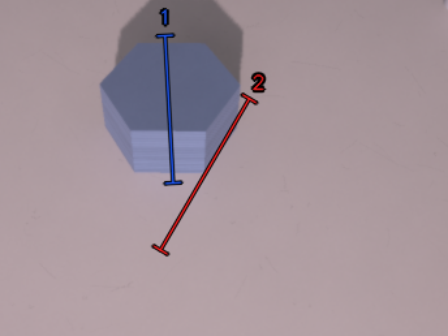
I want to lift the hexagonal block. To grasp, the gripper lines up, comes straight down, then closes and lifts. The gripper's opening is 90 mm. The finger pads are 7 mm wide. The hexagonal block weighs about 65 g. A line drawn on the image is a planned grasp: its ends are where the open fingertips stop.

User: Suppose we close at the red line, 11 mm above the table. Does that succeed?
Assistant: No
